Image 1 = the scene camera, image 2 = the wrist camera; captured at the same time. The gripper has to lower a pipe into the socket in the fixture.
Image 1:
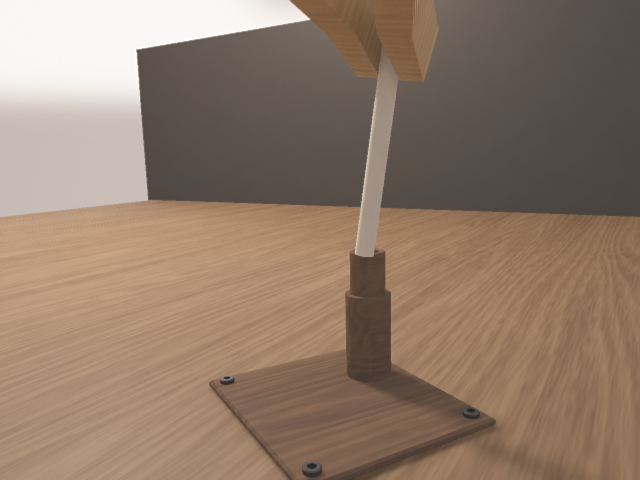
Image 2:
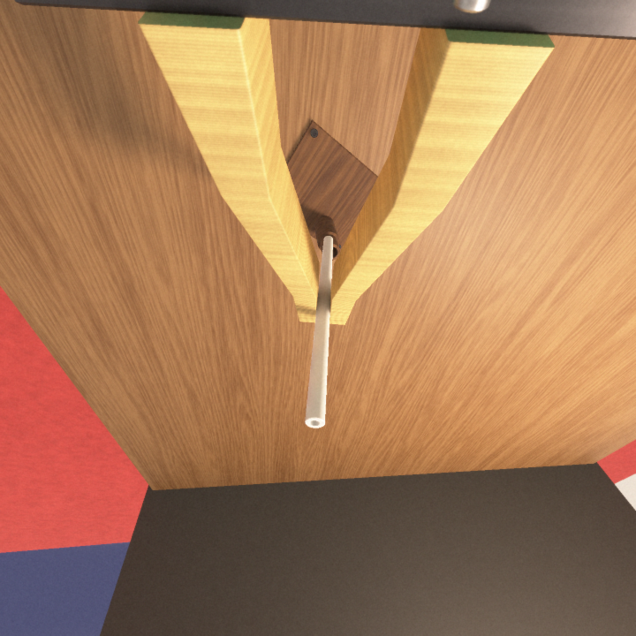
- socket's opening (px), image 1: [367, 250]
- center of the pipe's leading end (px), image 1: [364, 254]
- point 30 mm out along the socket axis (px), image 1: [366, 171]
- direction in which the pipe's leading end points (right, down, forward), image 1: [-0.11, 0.97, 0.23]
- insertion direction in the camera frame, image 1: [0.02, 0.99, 0.17]
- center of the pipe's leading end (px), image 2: [328, 240]
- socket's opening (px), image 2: [331, 252]
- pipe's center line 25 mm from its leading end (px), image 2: [327, 257]
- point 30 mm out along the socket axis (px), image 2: [337, 274]
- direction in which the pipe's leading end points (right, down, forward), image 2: [0.06, -0.65, 0.76]
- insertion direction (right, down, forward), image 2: [-0.09, -0.65, 0.75]
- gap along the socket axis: 0.7 mm
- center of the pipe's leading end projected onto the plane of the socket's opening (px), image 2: [328, 239]
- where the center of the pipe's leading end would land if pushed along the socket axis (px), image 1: [364, 256]
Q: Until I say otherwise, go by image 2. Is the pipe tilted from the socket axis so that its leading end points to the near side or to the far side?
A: far side
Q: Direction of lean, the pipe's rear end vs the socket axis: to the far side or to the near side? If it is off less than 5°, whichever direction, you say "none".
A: none
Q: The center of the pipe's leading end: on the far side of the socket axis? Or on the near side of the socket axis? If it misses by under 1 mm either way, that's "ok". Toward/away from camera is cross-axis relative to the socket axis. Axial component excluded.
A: near side
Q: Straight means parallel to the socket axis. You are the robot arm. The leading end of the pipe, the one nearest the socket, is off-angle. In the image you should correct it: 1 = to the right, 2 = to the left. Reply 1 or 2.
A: 2
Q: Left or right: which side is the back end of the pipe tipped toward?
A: Left
